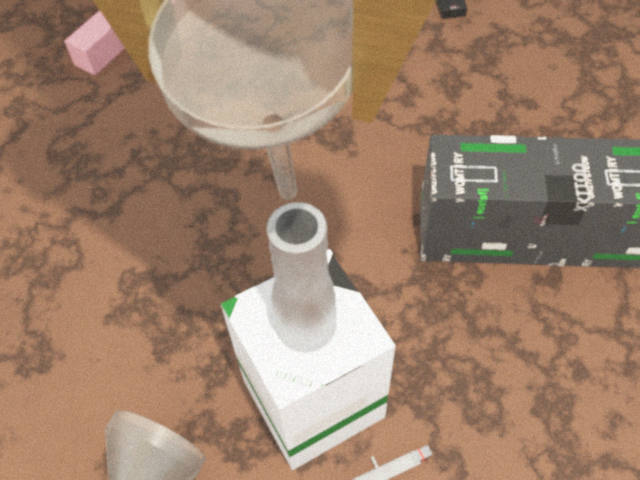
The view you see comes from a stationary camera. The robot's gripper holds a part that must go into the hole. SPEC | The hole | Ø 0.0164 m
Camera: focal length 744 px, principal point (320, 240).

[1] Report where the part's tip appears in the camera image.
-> (288, 191)
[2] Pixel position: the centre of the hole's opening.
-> (296, 226)
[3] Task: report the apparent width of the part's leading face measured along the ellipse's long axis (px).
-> 18
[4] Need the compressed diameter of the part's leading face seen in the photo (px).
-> 16
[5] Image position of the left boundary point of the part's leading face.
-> (279, 192)
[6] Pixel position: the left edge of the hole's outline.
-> (275, 228)
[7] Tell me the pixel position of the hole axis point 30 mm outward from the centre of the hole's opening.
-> (292, 178)
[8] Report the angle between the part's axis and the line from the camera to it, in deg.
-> 26
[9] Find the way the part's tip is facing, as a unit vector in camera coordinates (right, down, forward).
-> [0.06, 0.38, 0.93]
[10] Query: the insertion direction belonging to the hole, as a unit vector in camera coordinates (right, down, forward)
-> [0.03, 0.53, 0.85]
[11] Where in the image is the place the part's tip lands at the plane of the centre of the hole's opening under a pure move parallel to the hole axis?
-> (290, 209)
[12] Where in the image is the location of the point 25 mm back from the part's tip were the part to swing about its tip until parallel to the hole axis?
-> (283, 148)
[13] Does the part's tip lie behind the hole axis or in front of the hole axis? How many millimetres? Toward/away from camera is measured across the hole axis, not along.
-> 8 mm behind
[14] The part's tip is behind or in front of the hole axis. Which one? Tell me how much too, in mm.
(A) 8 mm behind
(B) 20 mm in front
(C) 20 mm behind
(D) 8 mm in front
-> A
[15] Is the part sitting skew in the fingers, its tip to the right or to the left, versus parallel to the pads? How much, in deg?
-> 1° left
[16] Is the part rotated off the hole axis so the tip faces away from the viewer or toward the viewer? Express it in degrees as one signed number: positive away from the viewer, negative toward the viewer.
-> 10
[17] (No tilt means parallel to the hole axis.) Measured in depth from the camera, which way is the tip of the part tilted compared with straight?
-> Away from the camera
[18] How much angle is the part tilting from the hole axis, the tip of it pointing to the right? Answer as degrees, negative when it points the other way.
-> 3
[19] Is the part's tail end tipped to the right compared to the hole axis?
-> no
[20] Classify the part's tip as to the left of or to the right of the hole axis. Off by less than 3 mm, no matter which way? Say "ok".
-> ok
